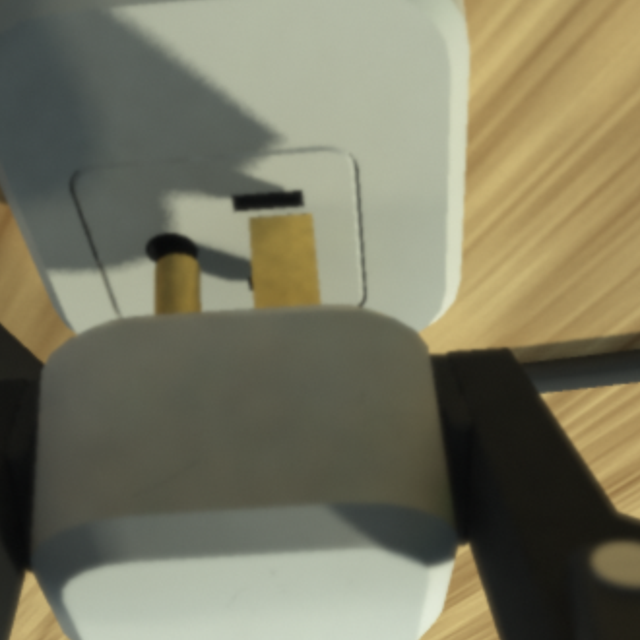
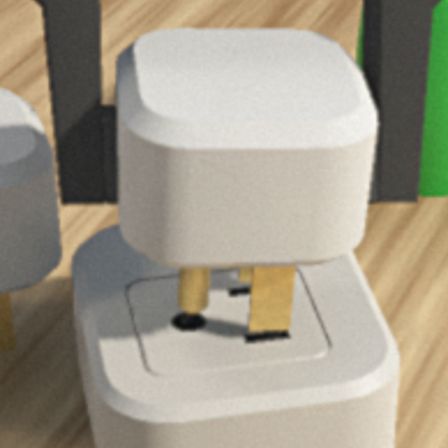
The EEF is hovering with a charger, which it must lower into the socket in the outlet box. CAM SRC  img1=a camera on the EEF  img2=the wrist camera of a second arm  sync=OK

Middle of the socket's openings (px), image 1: (226, 246)
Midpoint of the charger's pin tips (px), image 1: (233, 261)
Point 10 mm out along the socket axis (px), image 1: (223, 321)
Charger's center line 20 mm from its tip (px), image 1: (240, 424)
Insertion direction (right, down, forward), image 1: [0.01, -0.85, 0.53]
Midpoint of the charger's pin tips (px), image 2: (230, 305)
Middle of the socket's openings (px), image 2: (226, 317)
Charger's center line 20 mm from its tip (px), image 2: (237, 195)
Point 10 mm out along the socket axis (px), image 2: (225, 263)
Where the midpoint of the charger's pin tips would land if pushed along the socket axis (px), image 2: (230, 316)
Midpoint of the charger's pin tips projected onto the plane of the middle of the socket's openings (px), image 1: (233, 246)

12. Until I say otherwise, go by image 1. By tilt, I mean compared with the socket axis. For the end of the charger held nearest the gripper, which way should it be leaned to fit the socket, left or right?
left

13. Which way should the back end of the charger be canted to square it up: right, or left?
It should be canted left.

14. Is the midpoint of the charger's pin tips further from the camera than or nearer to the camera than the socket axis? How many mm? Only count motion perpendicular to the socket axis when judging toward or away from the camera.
0 mm

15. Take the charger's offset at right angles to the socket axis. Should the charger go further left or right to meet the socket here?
left

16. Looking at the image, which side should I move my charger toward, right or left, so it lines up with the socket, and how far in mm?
Left, 1 mm

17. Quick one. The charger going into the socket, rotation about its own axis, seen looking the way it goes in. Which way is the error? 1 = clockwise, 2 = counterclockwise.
1

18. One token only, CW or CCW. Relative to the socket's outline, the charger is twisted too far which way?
CW
